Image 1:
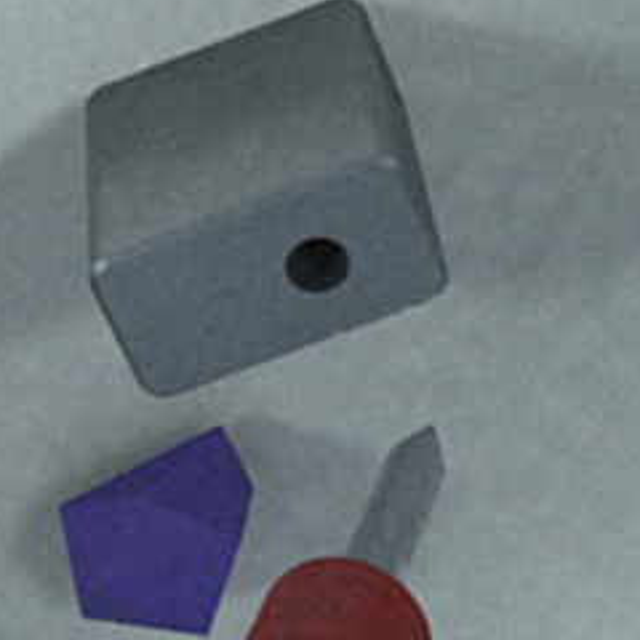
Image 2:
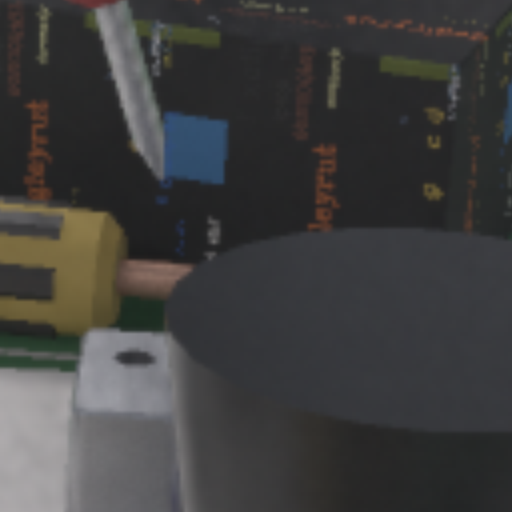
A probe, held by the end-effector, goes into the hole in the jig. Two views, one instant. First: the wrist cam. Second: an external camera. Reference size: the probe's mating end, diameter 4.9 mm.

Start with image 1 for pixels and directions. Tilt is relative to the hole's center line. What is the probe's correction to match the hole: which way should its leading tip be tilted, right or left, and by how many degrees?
Left, 16.0 degrees
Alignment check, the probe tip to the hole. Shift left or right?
Left
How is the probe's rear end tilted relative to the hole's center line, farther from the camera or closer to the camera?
Closer
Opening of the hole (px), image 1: (317, 265)
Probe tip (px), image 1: (431, 427)
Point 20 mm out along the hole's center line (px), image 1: (339, 388)
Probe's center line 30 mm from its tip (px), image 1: (360, 601)
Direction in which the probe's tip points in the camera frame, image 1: [0.25, -0.21, 0.95]
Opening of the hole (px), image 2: (135, 358)
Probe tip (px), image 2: (161, 178)
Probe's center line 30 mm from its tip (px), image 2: (112, 10)
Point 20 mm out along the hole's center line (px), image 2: (141, 235)
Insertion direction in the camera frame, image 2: [-0.03, 0.91, 0.42]
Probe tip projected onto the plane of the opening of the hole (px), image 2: (152, 342)
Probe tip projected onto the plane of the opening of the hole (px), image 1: (393, 259)
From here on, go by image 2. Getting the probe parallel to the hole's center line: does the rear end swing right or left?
Right
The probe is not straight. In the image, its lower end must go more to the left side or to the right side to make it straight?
left
